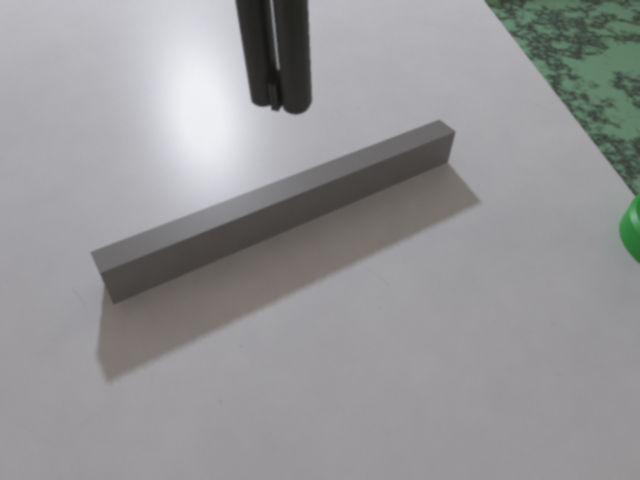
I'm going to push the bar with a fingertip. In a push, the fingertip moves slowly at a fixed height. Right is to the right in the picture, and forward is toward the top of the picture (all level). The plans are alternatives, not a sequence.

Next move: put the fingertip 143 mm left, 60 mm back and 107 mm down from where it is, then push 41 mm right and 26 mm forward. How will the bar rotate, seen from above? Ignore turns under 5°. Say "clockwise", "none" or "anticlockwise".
none

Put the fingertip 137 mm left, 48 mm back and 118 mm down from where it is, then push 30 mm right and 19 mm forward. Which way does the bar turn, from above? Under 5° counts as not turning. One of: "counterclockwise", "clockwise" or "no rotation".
no rotation

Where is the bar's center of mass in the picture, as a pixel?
[297, 200]

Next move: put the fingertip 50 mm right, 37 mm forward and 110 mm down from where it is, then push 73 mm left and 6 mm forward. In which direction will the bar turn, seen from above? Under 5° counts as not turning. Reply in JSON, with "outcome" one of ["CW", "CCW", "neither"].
{"outcome": "neither"}
